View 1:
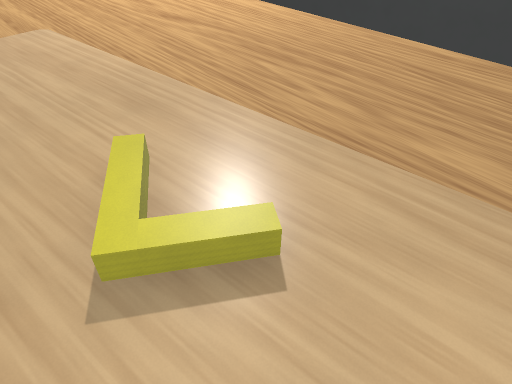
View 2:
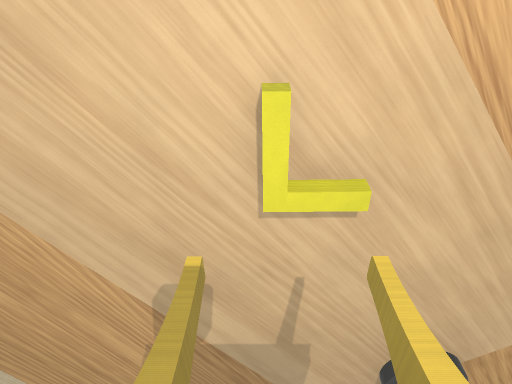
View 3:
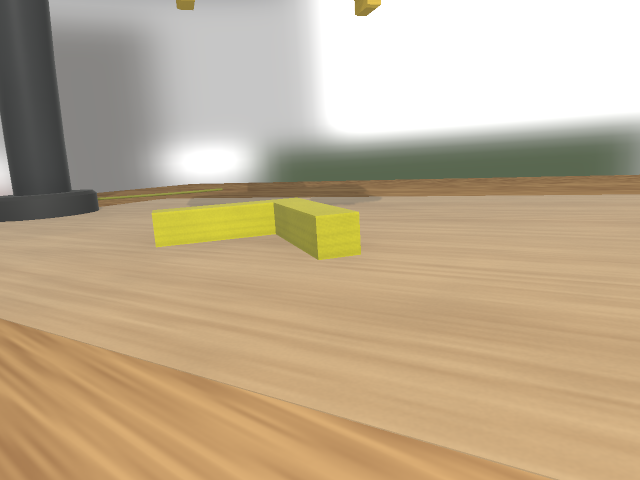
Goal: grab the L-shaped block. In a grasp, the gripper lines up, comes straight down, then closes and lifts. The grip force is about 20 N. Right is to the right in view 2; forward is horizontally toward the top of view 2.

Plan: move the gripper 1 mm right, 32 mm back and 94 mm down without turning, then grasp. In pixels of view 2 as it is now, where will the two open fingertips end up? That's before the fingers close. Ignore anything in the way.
(226, 201) and (327, 200)

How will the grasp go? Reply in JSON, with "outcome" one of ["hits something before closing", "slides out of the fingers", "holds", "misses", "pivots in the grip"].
{"outcome": "hits something before closing"}

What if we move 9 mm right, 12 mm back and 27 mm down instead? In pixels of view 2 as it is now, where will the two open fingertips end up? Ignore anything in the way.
(230, 244) and (369, 243)

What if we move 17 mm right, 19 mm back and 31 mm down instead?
(244, 249) and (378, 249)

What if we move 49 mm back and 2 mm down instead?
(212, 326) and (350, 326)

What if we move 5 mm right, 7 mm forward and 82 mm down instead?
(228, 162) and (344, 161)

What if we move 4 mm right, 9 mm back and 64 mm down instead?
(225, 200) and (345, 199)

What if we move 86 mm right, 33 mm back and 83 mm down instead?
(345, 212) and (451, 212)

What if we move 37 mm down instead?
(213, 216) and (350, 215)

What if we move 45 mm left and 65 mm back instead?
(132, 347) and (265, 347)
